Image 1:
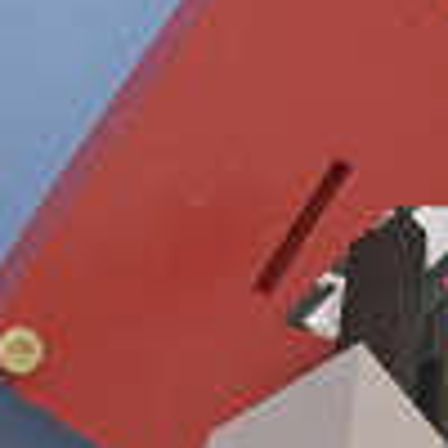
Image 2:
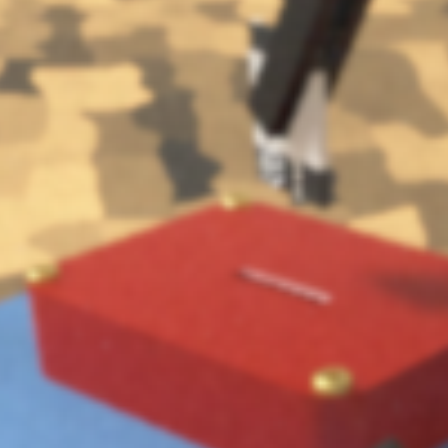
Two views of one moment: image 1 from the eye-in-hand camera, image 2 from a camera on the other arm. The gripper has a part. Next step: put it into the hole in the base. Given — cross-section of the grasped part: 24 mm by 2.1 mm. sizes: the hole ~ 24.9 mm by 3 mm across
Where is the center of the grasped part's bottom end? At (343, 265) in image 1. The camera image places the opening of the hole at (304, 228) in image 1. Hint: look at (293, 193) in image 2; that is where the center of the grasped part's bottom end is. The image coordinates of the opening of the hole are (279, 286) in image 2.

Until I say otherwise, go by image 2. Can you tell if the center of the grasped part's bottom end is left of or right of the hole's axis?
right
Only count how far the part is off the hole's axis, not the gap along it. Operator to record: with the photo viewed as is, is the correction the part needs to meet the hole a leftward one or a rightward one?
Leftward
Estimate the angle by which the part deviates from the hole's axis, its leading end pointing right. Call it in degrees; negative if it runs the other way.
0
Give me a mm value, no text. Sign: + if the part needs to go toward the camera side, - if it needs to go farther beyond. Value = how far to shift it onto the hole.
-3.5
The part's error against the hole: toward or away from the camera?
Toward
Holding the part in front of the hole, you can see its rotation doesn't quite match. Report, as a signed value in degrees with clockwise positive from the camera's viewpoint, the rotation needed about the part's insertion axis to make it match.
-14 degrees
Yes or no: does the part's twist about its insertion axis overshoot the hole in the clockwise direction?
Yes
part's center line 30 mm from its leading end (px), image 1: (443, 280)
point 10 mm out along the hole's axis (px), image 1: (329, 230)
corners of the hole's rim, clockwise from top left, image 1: (338, 159), (352, 169), (269, 298), (255, 288)
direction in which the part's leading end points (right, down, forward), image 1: [-0.45, -0.05, 0.89]
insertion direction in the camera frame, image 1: [-0.45, -0.05, 0.89]
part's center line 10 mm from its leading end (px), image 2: (290, 144)
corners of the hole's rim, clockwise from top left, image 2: (232, 274), (243, 270), (328, 298), (317, 302)
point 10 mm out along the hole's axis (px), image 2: (276, 240)
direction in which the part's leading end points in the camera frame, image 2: [0.01, 0.86, 0.51]
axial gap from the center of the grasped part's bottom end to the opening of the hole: 21.1 mm
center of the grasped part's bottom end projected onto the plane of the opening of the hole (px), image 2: (298, 291)
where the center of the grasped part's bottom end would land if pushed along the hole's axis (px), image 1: (288, 256)
